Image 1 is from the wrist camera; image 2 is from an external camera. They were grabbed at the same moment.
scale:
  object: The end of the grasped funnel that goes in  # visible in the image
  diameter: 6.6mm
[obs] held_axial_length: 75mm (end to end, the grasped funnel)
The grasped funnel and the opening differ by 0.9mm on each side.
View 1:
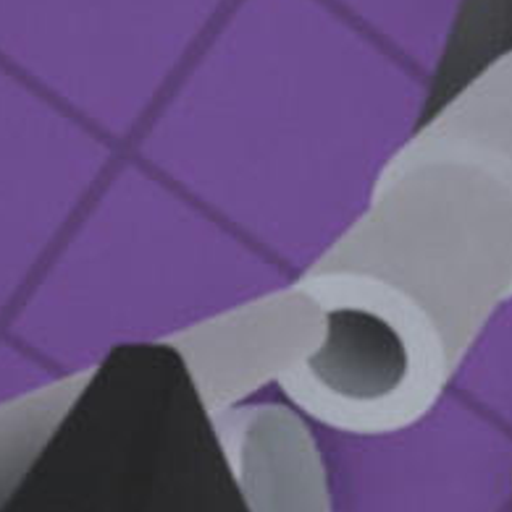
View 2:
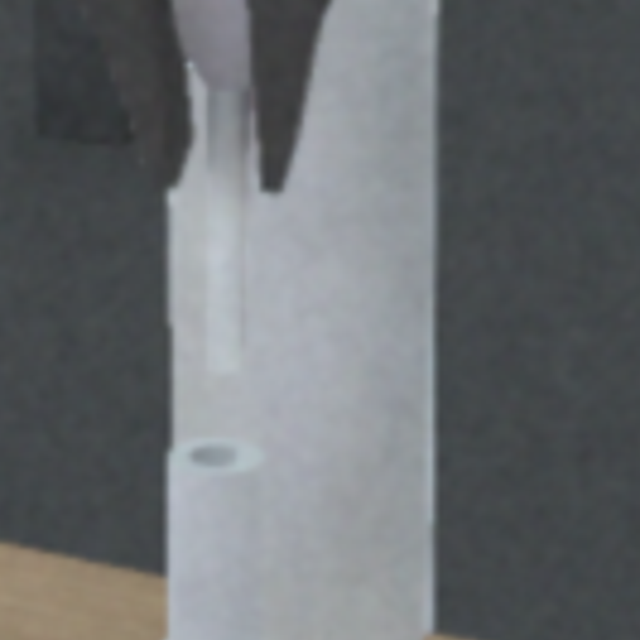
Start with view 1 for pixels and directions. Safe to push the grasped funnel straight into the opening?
Not yet. Tilt the grasped funnel's rear end 10 degrees down in the image, pivoting on its tip. Shift the grasped funnel 7.4 mm down in the image. Then slide it straight in.
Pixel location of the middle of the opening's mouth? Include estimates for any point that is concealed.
(355, 354)
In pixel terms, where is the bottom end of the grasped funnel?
(293, 323)
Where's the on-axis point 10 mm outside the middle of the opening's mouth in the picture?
(315, 405)
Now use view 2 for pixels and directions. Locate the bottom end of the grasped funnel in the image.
(226, 370)
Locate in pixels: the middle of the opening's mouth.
(215, 455)
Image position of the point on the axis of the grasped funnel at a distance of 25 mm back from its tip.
(228, 211)
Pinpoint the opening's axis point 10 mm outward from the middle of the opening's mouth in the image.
(215, 396)
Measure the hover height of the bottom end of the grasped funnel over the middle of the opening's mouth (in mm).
11.3
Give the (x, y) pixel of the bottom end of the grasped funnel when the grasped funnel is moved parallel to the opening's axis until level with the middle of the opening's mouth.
(226, 437)
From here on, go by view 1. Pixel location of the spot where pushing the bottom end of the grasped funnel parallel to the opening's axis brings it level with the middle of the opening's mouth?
(342, 271)
